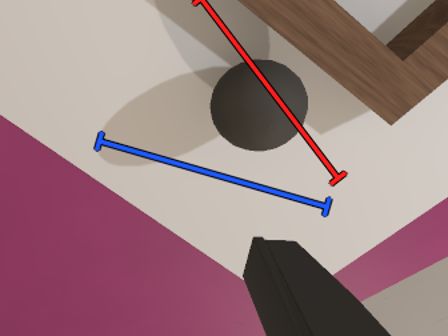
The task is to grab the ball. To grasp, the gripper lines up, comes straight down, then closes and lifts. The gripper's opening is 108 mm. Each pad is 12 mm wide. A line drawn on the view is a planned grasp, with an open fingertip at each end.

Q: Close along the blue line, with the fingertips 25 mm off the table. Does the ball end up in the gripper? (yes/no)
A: no
